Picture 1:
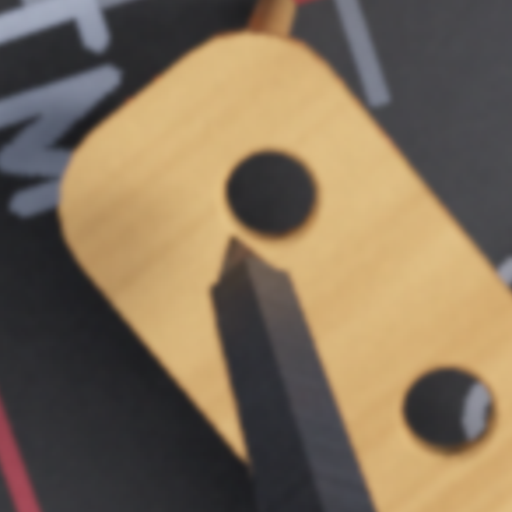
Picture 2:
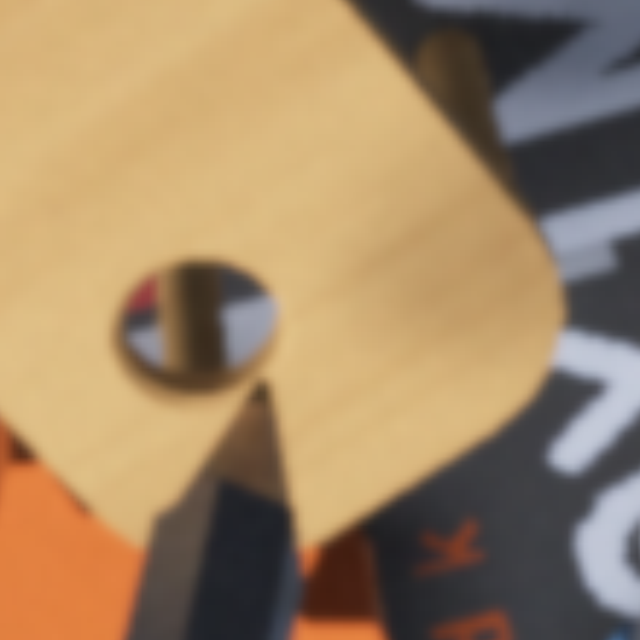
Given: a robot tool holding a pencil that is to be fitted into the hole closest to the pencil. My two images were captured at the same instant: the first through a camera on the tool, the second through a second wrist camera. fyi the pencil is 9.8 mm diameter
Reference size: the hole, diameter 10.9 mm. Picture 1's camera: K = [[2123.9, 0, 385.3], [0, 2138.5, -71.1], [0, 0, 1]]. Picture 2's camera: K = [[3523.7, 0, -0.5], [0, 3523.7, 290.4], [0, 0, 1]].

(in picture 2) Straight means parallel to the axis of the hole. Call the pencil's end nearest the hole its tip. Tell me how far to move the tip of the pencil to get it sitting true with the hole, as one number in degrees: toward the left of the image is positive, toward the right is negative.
9.0°
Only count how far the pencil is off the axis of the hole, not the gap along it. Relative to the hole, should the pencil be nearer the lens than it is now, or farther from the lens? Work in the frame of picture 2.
Farther
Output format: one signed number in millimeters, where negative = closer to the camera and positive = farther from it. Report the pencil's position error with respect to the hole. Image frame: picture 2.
-1.8
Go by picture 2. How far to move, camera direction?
1.8 mm away from the camera.
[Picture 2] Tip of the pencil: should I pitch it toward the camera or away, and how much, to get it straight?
Toward, 4.6°
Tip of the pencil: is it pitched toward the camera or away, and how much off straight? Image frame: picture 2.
Away, 4.6°
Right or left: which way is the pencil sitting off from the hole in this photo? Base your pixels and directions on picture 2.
right
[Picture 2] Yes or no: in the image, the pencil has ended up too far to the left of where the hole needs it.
No
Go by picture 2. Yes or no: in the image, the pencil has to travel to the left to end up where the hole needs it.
Yes
